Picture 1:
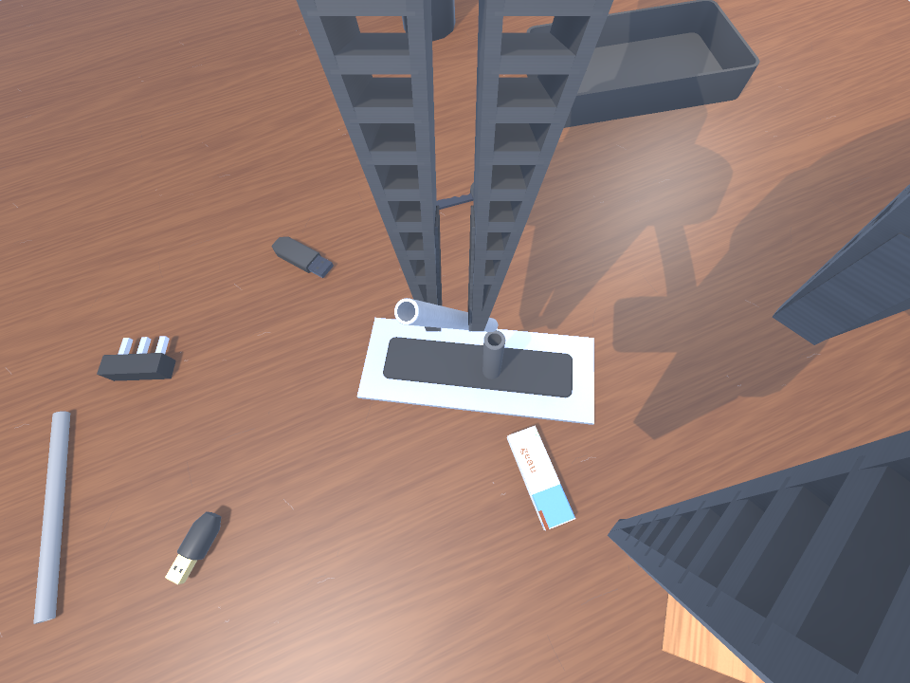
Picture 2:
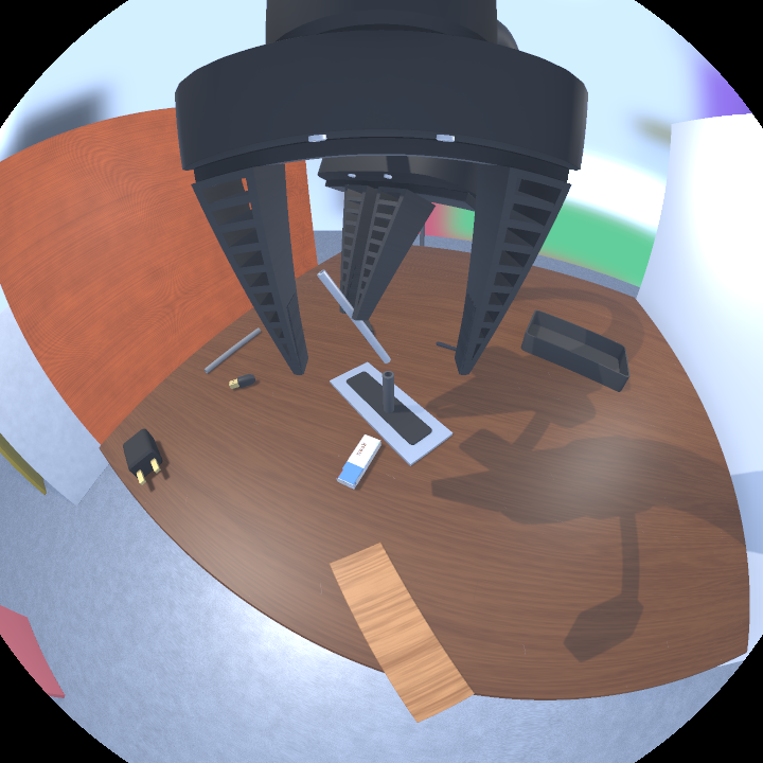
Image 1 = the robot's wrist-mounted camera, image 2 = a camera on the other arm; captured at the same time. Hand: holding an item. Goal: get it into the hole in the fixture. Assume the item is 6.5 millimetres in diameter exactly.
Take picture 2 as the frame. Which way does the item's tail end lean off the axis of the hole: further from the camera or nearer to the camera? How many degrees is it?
Nearer, 6°
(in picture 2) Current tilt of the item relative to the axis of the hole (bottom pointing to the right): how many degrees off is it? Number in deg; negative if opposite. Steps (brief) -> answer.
Bottom at (387, 360)
50 mm back along its center line: (356, 318)
If it were straight, that would be at (386, 308)
The difference has a component of 30.2 px to the left
At about 1.33 px/mm, that's 30.2 / 1.33 = 22.7 mm
Its tail end leans asin(22.7 / 50) = 27° that way, so its bottom points to the right
So: 27
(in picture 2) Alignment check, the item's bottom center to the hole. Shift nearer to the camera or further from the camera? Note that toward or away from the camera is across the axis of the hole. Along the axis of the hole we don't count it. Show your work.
Picture 2: bottom at (387, 360), hole at (388, 374)
Picture 1: bottom at (491, 325), hole at (494, 339)
Let g be the gap along the axis, d the offset away from picture 2's camera, and s the offset to the right in picture 2
s ≈ -0.5 mm
In picture 2 it looks 11.7 mm out along the axis: 0.76 g + 0.65 d = 11.7
In picture 1 it looks -2.3 mm across the axis (right is positive): -0.8 d + 0.61 s = -2.3
Solving: g = 13.3 mm, d = 2.5 mm
So: Nearer
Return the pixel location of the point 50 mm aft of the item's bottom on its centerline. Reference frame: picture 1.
(460, 320)
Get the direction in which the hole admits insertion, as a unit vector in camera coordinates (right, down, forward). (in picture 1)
[0.05, 0.40, 0.91]
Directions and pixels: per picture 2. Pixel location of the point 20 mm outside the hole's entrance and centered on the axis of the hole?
(387, 356)
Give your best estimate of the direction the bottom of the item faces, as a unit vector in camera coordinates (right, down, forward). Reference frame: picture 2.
[0.48, 0.59, 0.65]
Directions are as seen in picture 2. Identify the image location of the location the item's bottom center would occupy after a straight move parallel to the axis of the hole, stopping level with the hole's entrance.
(387, 372)
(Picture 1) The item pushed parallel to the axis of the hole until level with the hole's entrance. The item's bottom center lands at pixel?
(490, 336)
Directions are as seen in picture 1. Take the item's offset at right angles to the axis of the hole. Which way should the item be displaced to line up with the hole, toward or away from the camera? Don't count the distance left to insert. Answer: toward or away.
toward
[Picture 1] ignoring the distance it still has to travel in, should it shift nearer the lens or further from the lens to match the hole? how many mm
nearer the lens, 1.2 mm
